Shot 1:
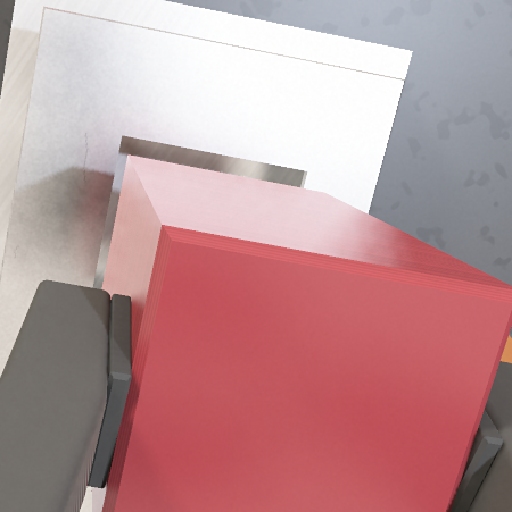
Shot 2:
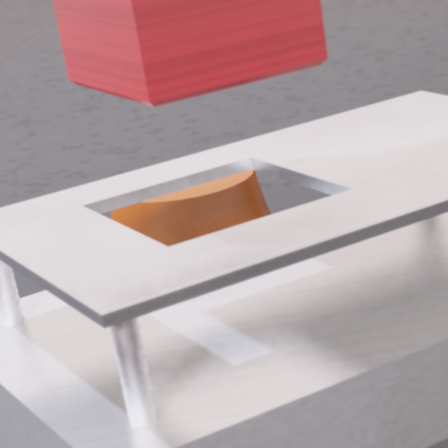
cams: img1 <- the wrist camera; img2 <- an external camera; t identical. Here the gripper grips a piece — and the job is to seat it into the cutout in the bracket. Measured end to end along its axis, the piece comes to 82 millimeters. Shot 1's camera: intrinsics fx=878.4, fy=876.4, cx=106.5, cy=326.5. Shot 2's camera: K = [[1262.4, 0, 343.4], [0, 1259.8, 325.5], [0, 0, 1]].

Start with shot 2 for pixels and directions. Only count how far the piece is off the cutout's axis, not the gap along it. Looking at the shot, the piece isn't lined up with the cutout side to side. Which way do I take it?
Left
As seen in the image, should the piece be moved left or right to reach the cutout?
Left
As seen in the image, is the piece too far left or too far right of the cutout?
Too far right
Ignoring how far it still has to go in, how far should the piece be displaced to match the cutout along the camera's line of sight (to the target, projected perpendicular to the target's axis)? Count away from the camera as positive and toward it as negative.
+1 mm
